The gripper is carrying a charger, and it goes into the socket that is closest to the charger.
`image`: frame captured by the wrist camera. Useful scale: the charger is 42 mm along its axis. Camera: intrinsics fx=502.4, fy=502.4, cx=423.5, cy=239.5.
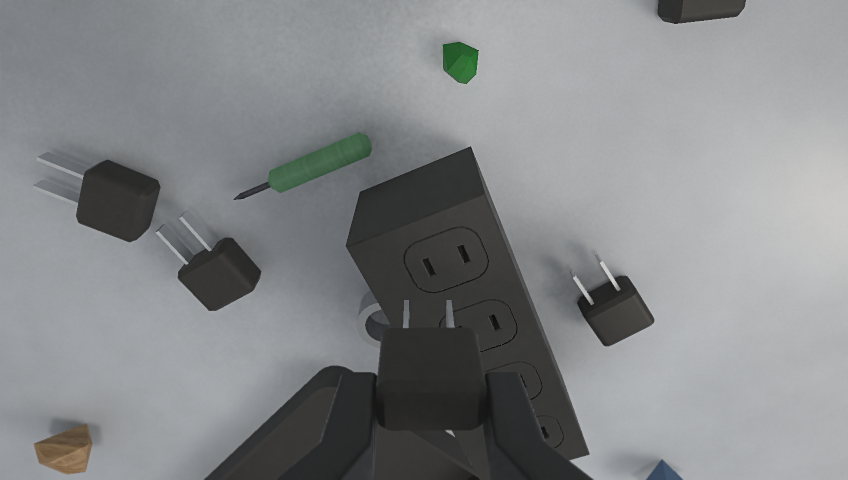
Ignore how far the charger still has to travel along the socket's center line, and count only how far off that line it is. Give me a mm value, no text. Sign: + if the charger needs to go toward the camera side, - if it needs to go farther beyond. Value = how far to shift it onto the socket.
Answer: 3.8
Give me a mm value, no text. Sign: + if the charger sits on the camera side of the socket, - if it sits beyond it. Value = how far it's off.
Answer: -3.8
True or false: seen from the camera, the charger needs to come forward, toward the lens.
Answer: True
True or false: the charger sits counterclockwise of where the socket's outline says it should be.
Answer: False.
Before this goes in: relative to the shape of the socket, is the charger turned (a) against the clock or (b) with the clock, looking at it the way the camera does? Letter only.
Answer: b
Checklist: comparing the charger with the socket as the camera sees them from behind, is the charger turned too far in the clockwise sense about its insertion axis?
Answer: Yes
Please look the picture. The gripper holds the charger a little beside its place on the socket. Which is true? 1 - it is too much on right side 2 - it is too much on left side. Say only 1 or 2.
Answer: 2
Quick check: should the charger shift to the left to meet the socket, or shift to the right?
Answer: It should shift to the right.
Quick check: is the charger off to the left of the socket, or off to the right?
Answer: It's off to the left.
